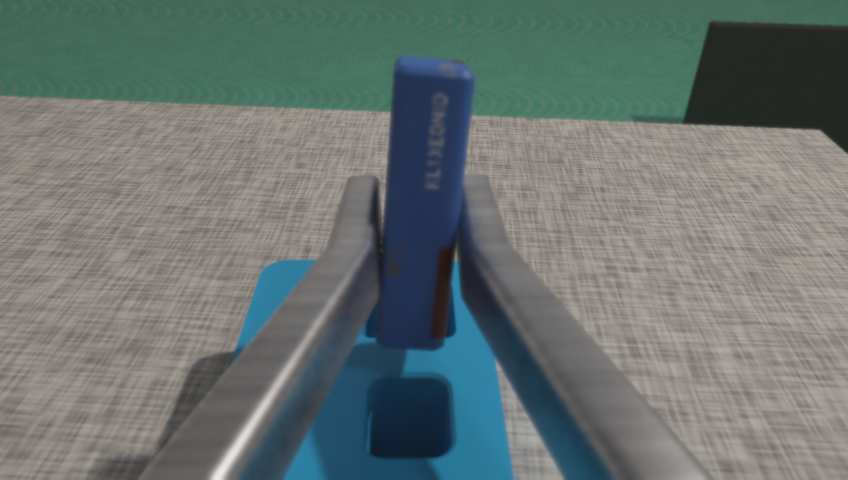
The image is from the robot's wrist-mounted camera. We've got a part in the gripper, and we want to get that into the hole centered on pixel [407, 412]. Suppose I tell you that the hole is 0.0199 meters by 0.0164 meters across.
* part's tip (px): [409, 329]
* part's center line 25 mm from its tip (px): [420, 212]
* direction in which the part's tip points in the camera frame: [-0.09, 0.92, 0.38]
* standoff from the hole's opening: 10.4 mm
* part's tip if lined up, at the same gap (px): [408, 374]
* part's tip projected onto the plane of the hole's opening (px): [408, 366]
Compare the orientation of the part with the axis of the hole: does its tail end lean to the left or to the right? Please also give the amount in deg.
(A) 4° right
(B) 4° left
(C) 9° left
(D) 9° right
A
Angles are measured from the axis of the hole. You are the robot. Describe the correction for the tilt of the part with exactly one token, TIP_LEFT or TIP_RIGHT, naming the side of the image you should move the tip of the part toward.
TIP_RIGHT
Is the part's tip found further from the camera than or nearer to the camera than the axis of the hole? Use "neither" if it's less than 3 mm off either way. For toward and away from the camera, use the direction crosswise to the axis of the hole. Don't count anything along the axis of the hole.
further
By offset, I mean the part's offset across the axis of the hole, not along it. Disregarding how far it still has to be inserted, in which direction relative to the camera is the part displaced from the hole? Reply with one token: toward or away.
away
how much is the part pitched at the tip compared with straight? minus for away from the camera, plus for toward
+11°
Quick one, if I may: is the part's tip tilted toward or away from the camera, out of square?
Toward
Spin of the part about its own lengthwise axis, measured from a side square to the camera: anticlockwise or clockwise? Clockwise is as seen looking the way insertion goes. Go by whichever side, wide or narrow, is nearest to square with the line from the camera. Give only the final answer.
anticlockwise
